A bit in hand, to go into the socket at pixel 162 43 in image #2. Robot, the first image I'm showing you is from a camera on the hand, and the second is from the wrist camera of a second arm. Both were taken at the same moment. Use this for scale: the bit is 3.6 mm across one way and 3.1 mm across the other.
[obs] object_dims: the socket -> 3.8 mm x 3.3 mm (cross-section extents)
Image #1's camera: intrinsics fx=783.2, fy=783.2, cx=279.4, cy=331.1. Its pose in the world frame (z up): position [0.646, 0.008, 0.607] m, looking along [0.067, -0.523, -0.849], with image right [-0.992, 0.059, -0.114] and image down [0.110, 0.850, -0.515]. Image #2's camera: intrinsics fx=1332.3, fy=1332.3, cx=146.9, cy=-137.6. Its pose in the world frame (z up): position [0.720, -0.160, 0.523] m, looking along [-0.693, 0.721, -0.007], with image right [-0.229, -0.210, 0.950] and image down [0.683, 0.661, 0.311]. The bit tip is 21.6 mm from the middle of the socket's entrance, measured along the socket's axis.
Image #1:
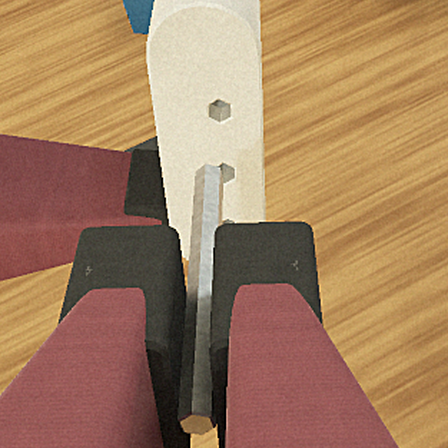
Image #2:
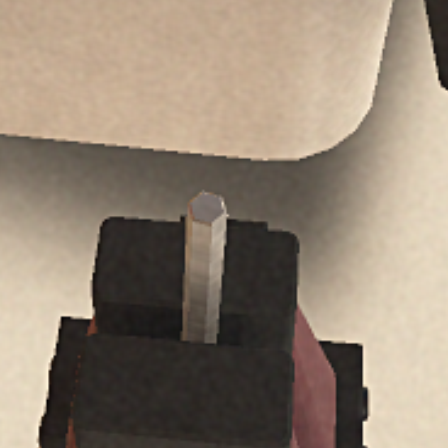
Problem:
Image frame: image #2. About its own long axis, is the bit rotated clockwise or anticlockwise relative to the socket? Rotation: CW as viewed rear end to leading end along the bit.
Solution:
Anticlockwise
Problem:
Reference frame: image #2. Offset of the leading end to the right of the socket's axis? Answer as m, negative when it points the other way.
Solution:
0.004
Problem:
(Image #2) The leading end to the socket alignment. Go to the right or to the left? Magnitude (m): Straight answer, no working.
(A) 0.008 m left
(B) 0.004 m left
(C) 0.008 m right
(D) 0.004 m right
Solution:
B
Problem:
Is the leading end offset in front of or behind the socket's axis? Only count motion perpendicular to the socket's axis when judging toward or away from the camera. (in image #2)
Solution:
In front
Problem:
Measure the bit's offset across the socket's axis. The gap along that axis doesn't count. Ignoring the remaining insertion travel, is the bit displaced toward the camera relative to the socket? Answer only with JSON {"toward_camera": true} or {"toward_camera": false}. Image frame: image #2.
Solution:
{"toward_camera": true}
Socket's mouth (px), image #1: (219, 111)
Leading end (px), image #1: (209, 174)
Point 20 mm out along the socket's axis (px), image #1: (216, 194)
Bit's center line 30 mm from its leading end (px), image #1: (200, 356)
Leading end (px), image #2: (207, 207)
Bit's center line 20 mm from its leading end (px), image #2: (200, 317)
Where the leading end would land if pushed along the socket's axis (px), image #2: (216, 54)
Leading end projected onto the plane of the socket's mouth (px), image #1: (213, 85)
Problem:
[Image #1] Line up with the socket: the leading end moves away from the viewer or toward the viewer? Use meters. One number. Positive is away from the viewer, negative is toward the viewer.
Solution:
0.004
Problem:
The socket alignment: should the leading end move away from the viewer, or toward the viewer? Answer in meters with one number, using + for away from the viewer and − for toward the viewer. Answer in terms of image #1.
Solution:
0.004
